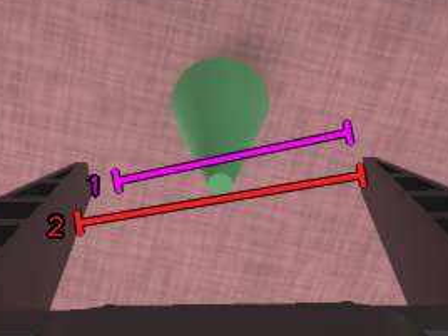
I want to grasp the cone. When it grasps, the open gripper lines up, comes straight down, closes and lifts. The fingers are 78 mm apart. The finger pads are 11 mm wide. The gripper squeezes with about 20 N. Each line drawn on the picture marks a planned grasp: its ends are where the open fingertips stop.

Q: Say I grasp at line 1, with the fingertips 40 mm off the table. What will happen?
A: It's held firmly, and lifts cleanly.
